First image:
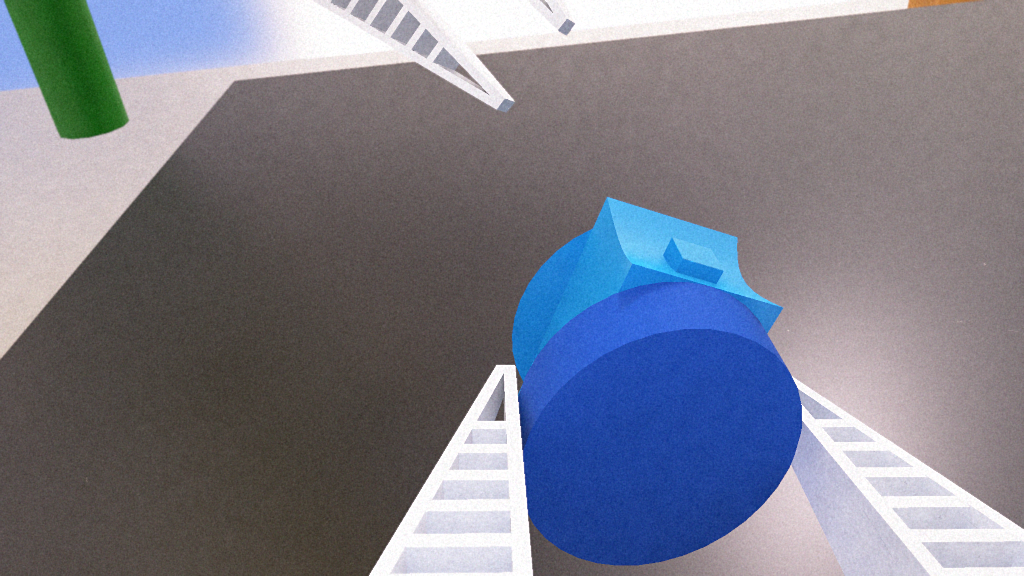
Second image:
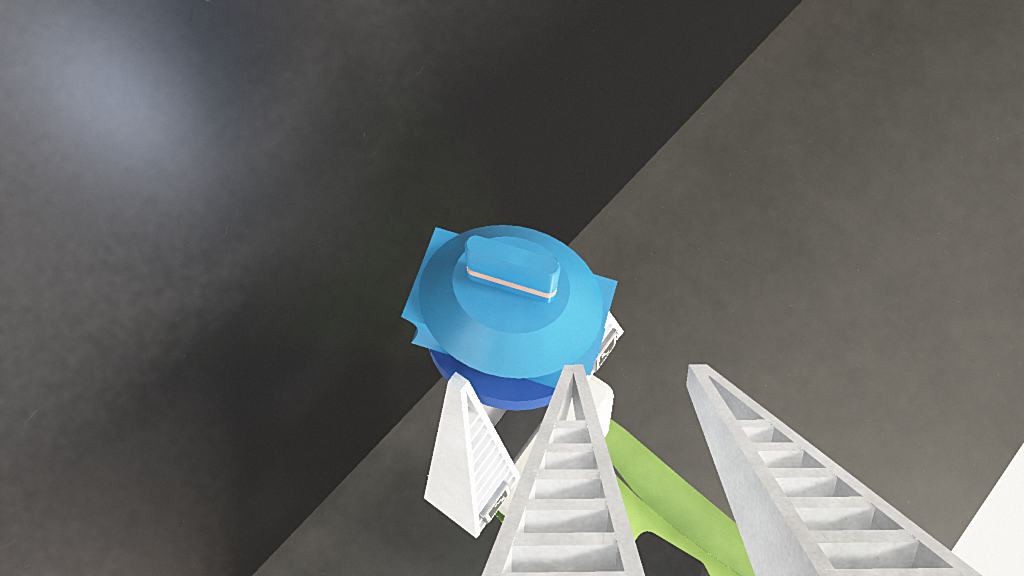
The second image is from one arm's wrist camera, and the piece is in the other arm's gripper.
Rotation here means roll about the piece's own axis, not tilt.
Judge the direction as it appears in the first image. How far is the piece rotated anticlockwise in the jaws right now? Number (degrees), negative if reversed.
-18.6
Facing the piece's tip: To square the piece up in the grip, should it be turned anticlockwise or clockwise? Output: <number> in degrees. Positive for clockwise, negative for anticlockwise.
18.6
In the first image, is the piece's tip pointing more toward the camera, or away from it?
away
